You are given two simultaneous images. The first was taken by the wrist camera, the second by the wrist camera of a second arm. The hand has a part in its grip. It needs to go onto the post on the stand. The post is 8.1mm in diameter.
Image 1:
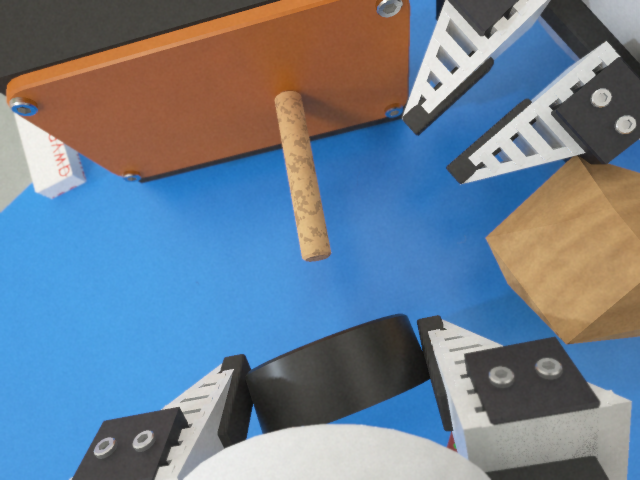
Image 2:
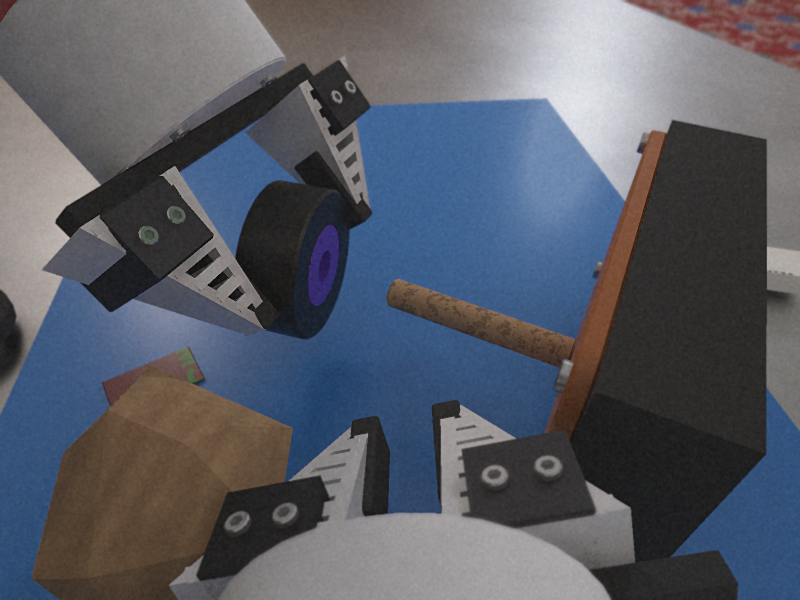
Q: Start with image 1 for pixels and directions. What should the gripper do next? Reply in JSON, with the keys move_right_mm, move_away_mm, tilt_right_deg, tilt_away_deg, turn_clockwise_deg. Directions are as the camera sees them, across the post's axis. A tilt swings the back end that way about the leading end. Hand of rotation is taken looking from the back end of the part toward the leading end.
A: {"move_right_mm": 1.6, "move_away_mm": -1.3, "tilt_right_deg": -10, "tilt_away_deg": 2, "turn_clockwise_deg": 0}
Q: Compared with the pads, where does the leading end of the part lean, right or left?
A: left
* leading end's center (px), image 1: (326, 344)
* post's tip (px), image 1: (317, 258)
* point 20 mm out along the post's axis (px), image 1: (330, 331)
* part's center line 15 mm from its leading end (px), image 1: (347, 400)
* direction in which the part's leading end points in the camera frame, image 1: [-0.35, -0.90, 0.27]
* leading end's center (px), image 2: (324, 266)
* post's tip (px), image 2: (391, 291)
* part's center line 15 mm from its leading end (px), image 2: (277, 256)
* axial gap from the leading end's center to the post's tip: 23 mm
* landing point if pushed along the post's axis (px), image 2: (394, 290)
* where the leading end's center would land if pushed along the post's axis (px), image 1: (311, 260)
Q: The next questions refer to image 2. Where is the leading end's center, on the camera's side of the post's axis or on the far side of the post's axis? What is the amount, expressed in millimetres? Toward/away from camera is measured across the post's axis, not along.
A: far side, 2 mm
